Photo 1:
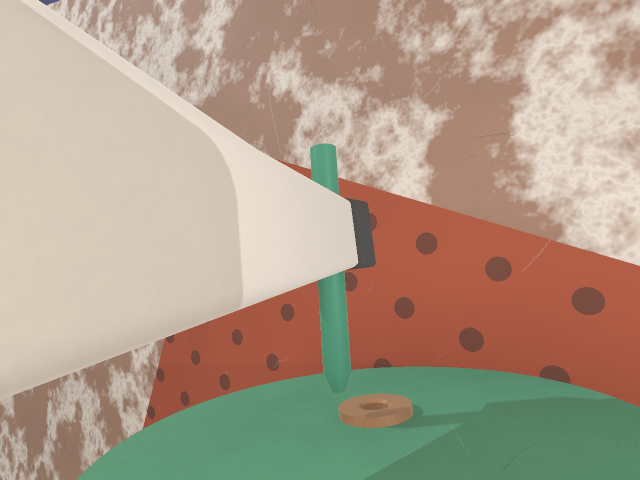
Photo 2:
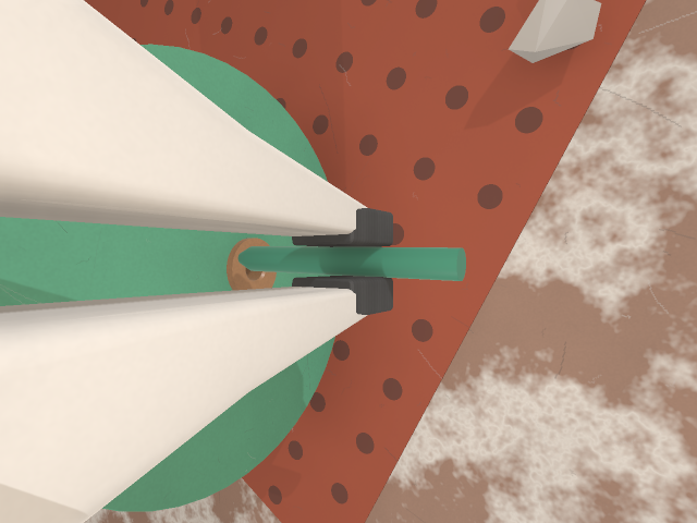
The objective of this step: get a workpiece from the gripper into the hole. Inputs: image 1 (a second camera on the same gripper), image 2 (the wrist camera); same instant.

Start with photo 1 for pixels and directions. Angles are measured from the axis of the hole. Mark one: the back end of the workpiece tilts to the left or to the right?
right

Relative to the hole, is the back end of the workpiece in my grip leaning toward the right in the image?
Yes

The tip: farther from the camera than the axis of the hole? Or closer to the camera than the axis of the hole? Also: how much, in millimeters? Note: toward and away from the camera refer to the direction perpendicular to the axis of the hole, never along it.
8 mm closer

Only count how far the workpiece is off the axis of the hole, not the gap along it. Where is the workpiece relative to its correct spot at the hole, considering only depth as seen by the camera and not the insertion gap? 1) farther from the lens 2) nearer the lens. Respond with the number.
2

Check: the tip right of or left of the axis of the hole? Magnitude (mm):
9 mm left

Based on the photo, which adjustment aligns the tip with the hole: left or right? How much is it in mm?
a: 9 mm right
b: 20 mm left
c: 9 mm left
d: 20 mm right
a

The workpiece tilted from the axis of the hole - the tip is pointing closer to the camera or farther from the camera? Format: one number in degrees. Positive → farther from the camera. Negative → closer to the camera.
-1
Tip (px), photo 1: (338,391)
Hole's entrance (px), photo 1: (374,404)
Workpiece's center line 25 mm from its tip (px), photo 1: (331,287)
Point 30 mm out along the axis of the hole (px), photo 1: (361,289)
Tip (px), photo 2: (242,258)
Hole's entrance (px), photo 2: (255,268)
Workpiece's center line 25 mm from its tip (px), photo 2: (315,260)
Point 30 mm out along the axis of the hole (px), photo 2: (335,269)
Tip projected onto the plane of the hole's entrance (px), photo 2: (226,258)
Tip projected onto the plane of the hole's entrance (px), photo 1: (341,418)

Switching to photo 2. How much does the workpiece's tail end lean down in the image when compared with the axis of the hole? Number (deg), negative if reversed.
+1
